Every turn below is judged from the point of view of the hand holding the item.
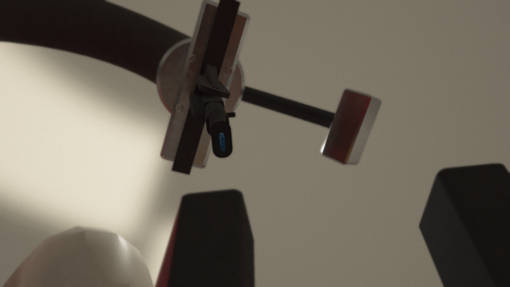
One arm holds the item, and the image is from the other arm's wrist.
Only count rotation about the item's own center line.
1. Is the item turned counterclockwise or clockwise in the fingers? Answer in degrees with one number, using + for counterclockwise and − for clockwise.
-22
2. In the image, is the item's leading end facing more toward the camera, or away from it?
toward
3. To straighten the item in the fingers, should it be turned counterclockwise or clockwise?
counterclockwise
